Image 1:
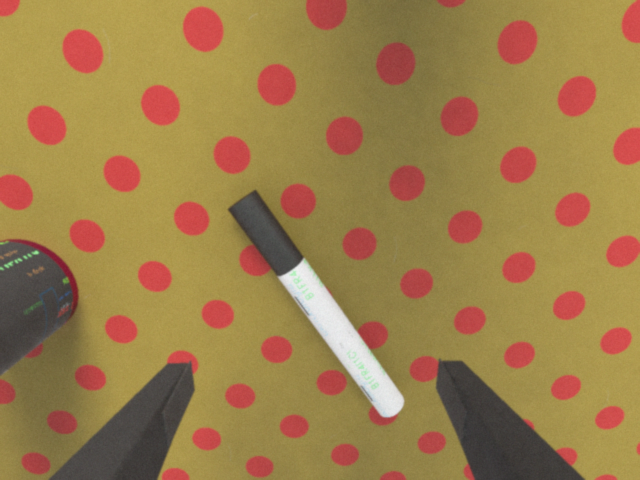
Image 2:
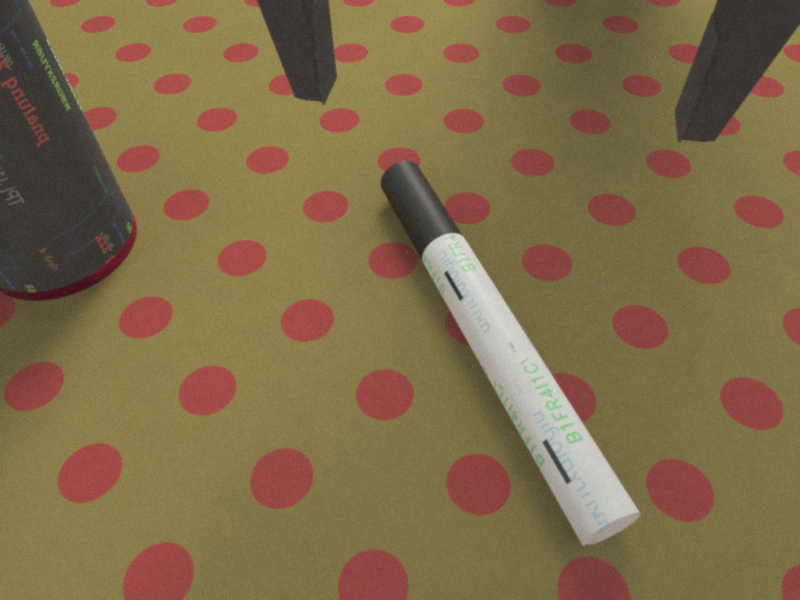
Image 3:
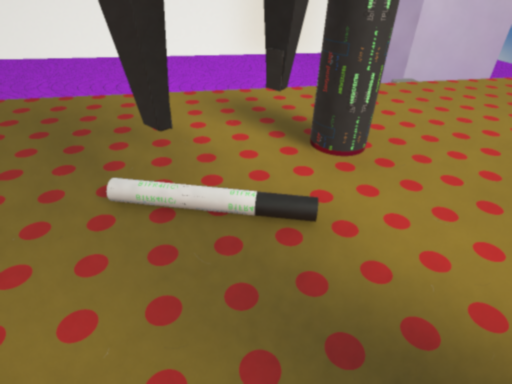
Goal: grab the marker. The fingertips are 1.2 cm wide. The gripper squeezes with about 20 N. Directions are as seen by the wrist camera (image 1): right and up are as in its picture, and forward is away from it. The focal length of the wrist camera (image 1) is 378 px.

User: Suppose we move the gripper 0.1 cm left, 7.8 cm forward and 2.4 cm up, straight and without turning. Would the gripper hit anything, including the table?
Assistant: Yes
